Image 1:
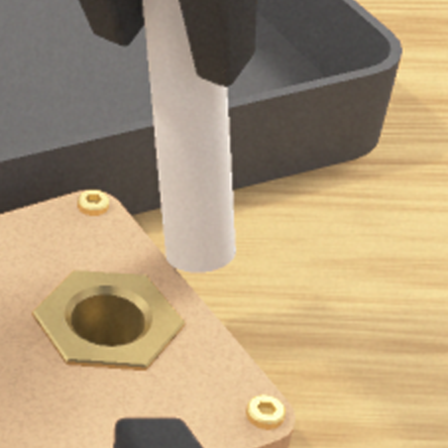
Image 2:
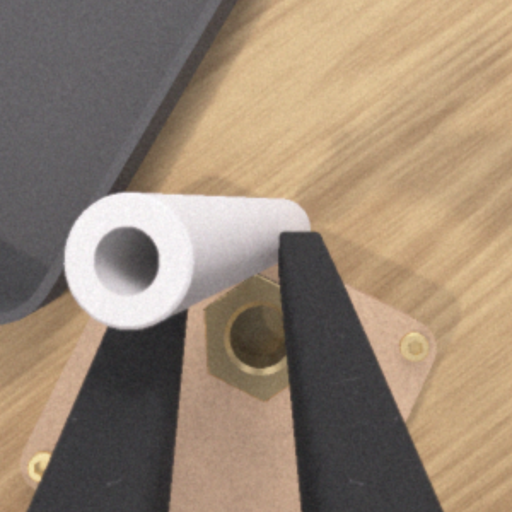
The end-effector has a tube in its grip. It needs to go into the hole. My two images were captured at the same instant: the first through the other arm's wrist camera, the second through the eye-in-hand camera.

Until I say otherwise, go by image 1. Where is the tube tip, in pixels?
(200, 252)
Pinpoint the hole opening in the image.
(108, 315)
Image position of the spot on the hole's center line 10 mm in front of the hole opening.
(112, 276)
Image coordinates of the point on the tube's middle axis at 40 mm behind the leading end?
(187, 68)
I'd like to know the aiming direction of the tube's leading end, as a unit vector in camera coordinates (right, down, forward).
[0.19, 0.81, 0.55]
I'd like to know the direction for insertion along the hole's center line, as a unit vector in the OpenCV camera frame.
[0.04, 0.74, 0.67]
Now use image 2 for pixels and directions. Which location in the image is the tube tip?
(280, 228)
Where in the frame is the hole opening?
(260, 338)
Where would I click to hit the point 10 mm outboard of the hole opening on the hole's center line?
(262, 346)
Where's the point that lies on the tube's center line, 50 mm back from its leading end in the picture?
(235, 238)
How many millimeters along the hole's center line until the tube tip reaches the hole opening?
1.5 mm
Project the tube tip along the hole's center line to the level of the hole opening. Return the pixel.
(280, 228)
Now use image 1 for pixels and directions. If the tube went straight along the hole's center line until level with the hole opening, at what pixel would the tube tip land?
(199, 258)
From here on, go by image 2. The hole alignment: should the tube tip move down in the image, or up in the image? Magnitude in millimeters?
Down, 24.3 mm
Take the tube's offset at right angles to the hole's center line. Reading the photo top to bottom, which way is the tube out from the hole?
Toward the top
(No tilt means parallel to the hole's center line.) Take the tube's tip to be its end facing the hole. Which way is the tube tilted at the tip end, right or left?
Right
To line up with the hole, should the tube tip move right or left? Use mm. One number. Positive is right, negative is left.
-4.5
